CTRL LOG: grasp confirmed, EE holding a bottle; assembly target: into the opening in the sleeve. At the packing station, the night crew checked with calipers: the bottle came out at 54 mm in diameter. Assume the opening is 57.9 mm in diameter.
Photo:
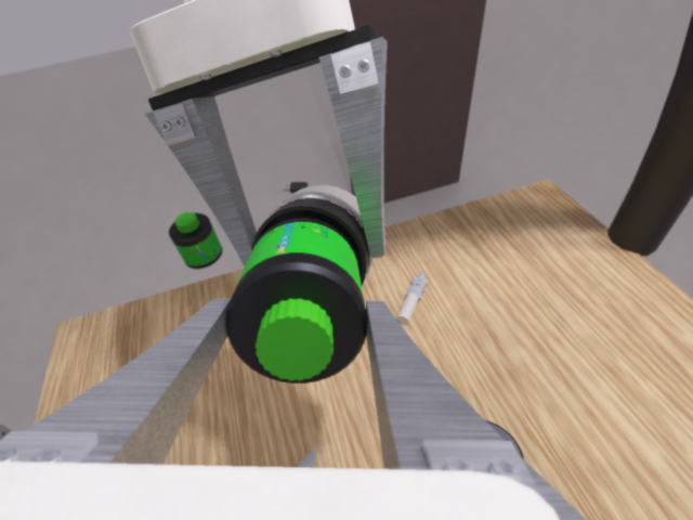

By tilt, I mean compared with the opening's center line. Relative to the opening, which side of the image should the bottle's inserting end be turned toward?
Right

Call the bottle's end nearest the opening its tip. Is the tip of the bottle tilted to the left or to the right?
The tip is tilted to the left.
